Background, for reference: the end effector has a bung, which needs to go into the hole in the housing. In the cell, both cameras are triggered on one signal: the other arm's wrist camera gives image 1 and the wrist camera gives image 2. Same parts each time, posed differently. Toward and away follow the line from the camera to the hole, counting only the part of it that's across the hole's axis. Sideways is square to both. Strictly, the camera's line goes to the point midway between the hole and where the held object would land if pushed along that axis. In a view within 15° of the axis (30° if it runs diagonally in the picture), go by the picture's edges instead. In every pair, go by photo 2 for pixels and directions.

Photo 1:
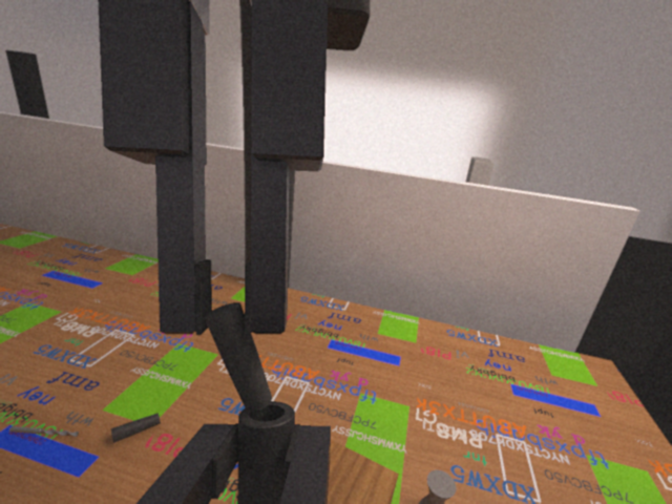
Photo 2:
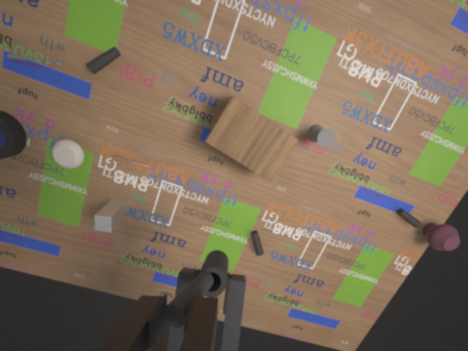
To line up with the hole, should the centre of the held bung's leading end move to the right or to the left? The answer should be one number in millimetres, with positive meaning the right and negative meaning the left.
3.7
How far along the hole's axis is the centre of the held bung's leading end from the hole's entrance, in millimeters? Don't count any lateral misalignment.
2.5 mm

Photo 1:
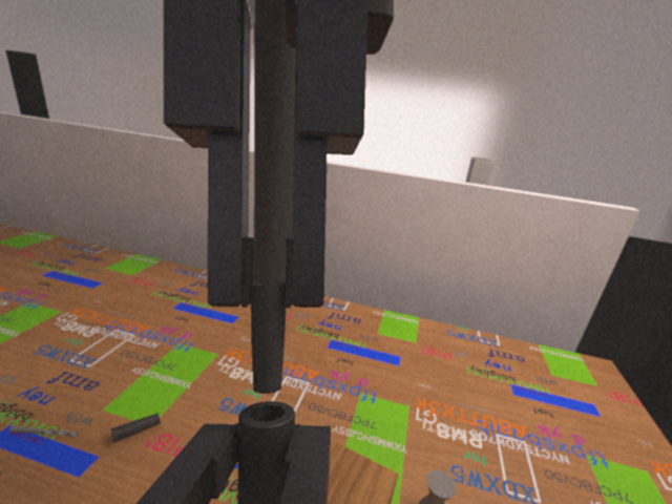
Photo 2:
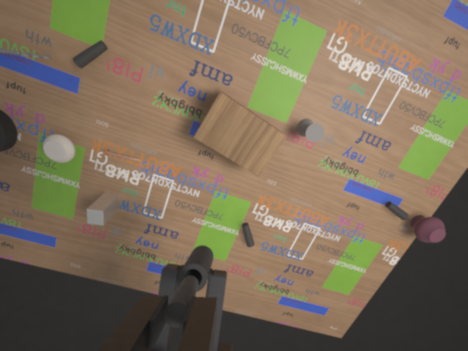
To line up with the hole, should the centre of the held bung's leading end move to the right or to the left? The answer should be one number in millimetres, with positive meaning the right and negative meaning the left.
0.0
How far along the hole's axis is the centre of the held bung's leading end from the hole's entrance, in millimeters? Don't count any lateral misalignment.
8.7 mm

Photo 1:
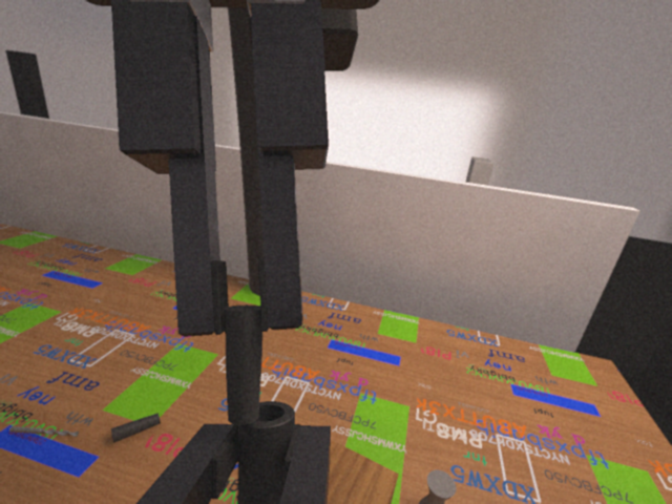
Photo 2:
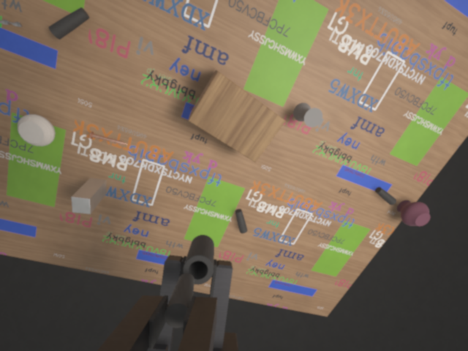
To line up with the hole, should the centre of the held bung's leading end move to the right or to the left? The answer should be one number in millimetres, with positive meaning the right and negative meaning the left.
5.7
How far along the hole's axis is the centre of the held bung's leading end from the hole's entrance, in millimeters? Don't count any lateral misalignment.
1.5 mm

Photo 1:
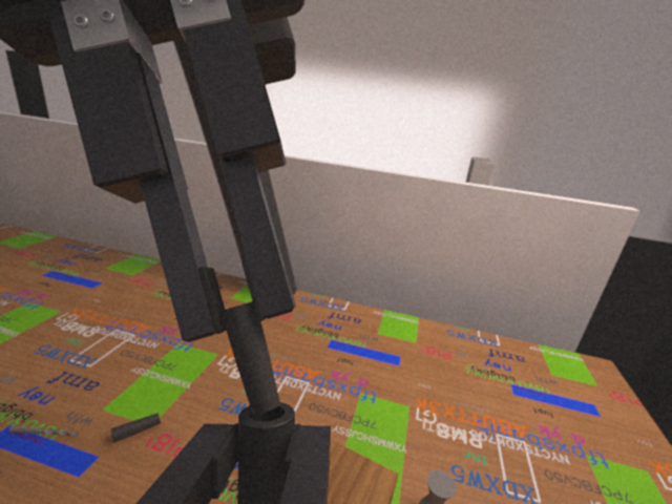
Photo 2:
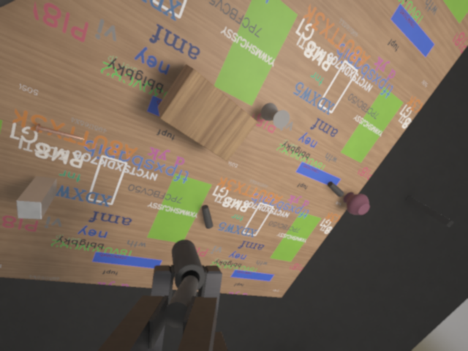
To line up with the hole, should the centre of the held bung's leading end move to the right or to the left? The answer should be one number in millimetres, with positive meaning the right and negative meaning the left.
0.5
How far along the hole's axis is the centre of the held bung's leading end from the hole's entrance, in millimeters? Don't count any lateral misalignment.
2.6 mm

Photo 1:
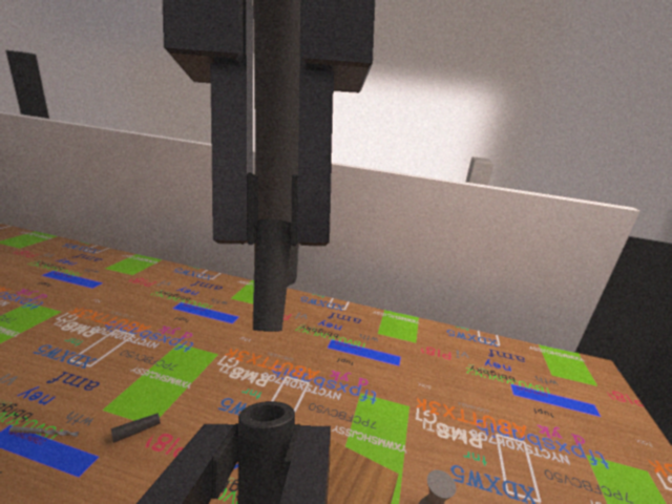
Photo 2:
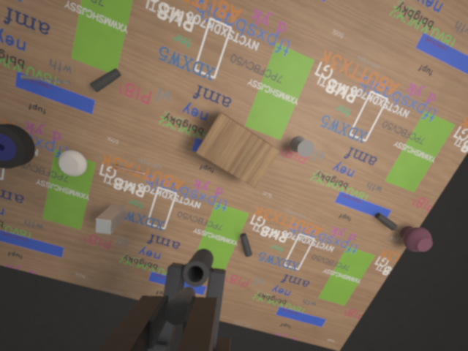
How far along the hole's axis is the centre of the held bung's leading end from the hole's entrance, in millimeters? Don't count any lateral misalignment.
29.7 mm
